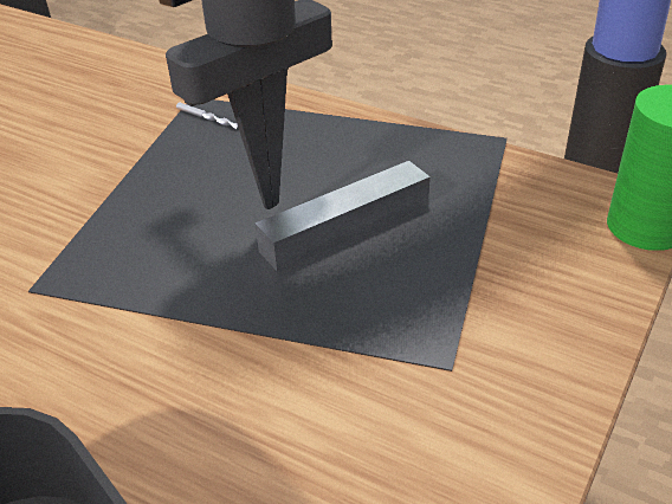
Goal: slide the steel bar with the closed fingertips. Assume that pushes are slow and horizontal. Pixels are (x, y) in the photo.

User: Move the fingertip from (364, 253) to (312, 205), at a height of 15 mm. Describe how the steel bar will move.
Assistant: It slides, and turns clockwise by about 30° (seen from above).
